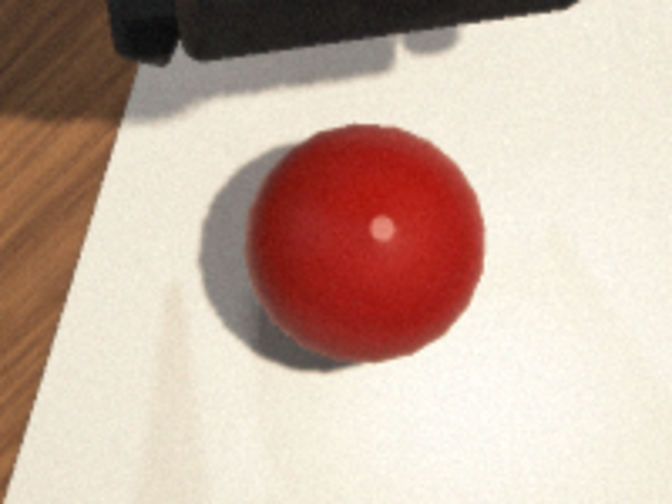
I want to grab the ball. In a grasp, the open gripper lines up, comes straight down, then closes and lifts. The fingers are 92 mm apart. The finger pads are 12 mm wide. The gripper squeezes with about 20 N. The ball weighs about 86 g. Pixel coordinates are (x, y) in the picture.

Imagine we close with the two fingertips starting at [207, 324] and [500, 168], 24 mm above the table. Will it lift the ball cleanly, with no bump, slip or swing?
Yes.
